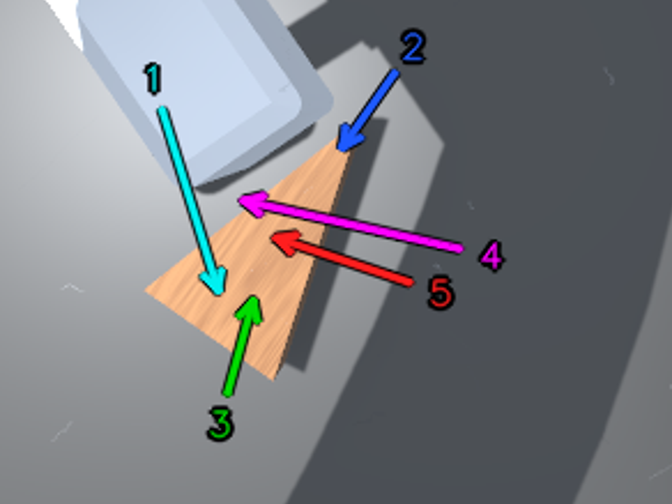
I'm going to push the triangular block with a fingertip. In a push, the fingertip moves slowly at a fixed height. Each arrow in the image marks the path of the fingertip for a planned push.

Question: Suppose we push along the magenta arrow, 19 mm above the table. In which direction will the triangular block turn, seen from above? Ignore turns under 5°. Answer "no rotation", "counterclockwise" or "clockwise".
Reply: counterclockwise
